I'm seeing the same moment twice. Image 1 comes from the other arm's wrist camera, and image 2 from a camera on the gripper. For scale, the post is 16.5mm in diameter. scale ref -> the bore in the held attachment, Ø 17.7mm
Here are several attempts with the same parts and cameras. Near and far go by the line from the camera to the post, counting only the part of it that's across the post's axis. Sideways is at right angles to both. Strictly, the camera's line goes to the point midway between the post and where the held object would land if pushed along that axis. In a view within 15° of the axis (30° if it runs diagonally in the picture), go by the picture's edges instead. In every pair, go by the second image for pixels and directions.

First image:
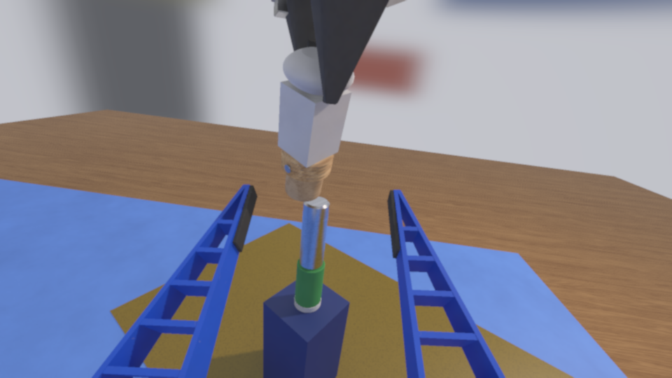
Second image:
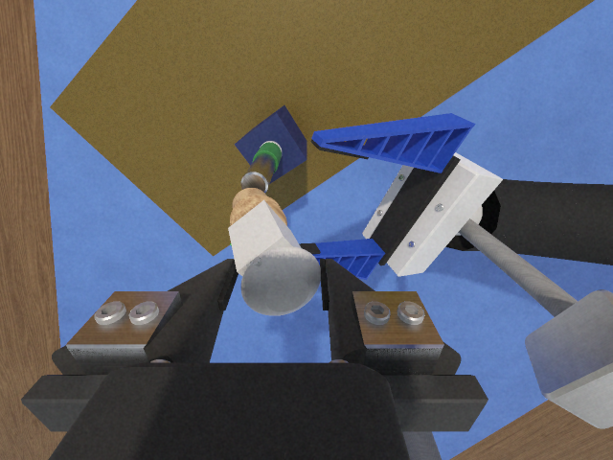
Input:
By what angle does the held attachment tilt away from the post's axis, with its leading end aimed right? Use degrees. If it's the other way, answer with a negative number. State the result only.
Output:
-18
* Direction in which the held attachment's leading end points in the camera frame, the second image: [-0.34, -0.49, 0.80]
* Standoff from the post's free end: 0.79 cm

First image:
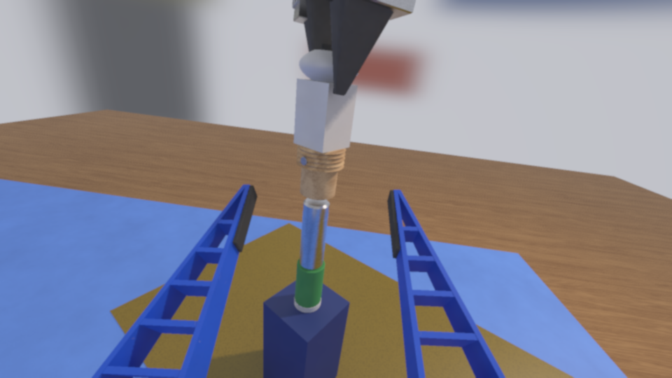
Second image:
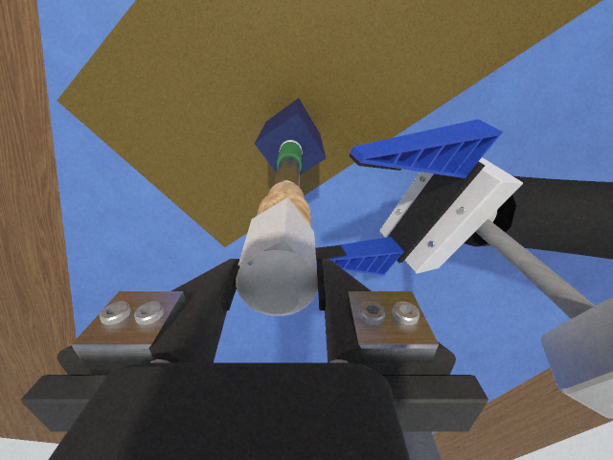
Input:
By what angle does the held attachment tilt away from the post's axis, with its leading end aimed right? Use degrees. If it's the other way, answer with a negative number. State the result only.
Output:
0
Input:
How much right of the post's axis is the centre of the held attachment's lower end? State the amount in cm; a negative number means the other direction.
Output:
0.02
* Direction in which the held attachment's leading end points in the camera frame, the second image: [-0.02, -0.56, 0.83]
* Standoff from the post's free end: 0.61 cm

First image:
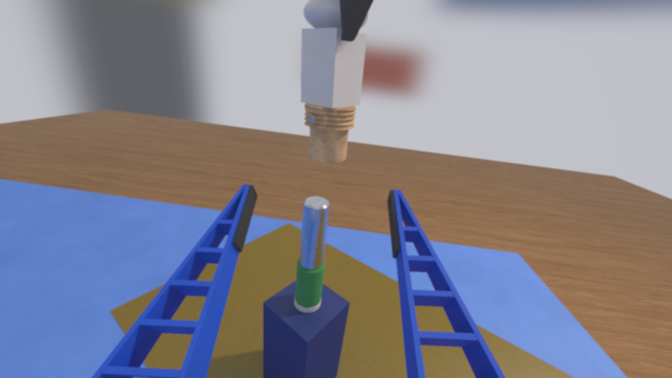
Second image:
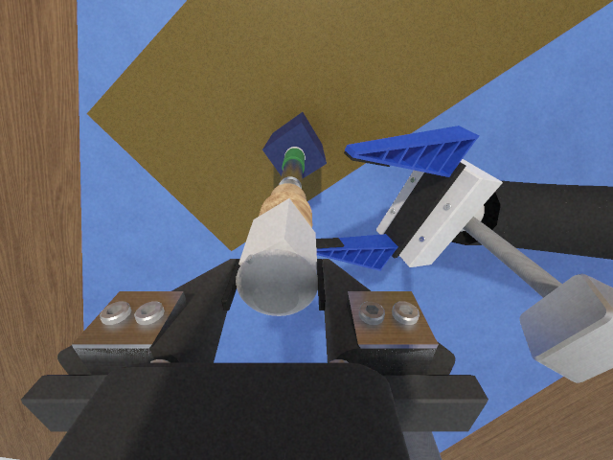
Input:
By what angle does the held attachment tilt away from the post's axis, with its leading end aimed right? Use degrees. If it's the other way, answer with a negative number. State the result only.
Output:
-1
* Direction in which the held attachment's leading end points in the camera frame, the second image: [0.00, -0.54, 0.84]
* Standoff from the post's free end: 2.91 cm

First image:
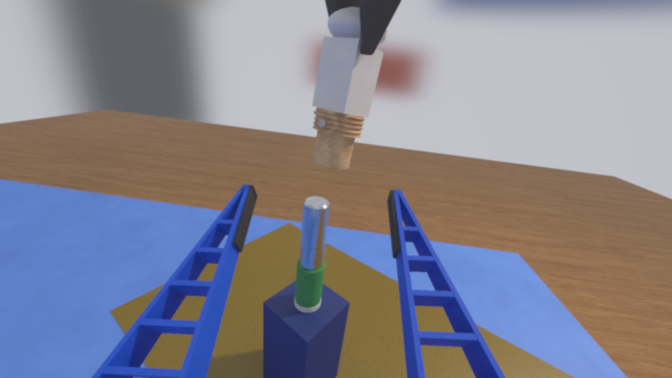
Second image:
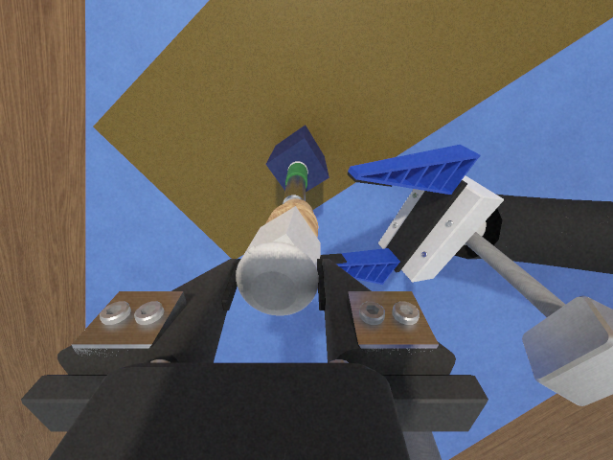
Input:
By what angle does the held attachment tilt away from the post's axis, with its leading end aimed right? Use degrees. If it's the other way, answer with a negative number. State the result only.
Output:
4
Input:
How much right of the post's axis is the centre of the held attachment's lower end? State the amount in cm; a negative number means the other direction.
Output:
0.24
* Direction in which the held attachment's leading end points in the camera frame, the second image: [0.06, -0.39, 0.92]
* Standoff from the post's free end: 2.56 cm

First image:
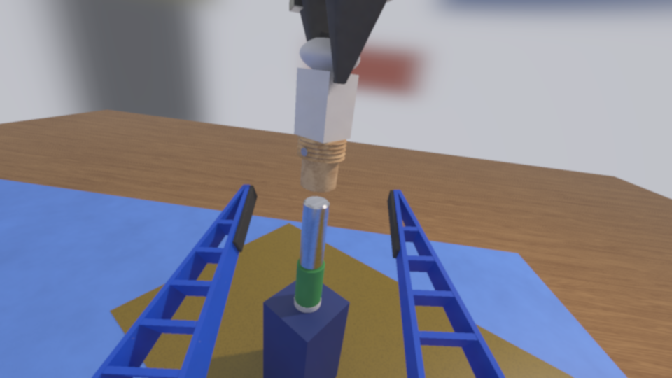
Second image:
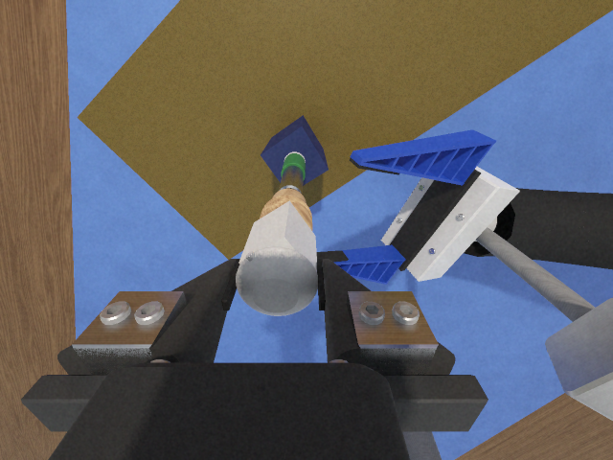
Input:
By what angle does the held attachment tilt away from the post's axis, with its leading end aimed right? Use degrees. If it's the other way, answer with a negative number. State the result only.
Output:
0
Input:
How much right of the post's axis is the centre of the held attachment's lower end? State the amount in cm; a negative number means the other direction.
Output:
0.00
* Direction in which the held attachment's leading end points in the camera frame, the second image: [0.00, -0.49, 0.87]
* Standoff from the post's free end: 1.12 cm

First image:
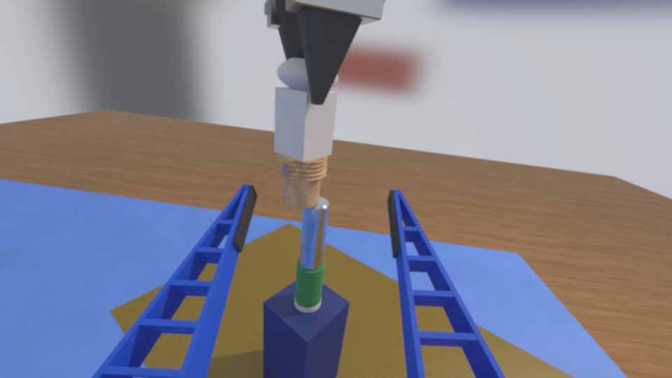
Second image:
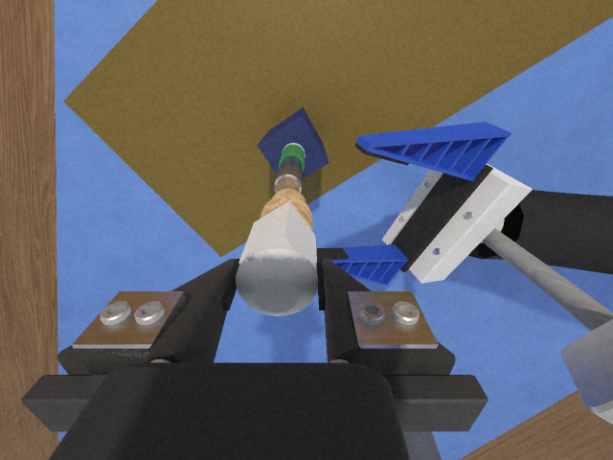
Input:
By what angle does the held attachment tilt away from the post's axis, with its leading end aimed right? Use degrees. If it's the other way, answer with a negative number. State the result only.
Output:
0
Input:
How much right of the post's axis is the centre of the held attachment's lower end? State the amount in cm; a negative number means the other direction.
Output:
0.22
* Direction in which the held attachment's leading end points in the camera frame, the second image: [0.00, -0.49, 0.87]
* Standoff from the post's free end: 0.12 cm
